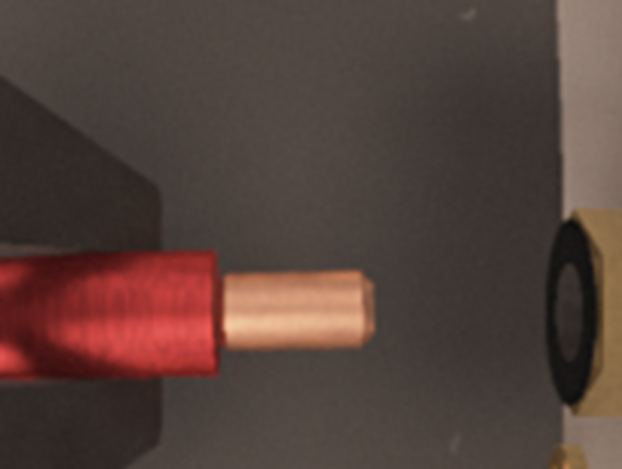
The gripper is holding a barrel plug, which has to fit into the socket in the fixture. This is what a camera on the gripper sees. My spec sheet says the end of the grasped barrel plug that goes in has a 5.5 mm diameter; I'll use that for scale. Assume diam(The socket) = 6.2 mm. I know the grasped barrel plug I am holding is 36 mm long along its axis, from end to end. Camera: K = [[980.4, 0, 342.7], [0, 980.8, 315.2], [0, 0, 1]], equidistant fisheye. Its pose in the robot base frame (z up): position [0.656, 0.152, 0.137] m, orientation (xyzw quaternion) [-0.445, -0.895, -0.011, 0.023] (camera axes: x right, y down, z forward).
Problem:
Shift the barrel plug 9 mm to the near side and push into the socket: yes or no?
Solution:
Yes. It's already straight, so go ahead.
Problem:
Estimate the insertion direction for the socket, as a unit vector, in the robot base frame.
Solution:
[-0.60, 0.80, 0.00]
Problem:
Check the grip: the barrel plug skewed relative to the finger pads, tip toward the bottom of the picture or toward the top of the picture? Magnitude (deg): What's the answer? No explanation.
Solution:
1.4° up
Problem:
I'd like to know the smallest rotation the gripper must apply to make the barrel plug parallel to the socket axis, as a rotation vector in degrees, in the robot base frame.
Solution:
[0, 0, -1]
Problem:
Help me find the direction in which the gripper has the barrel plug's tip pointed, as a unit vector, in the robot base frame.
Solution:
[-0.62, 0.78, 0.00]
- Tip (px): [371, 308]
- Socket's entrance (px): [569, 312]
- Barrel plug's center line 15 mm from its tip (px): [160, 314]
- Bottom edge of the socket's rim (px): [569, 361]
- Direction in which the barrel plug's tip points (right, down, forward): [1.00, -0.02, 0.05]
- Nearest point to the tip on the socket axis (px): [382, 312]
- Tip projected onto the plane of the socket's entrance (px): [534, 309]
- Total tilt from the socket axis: 1.4°
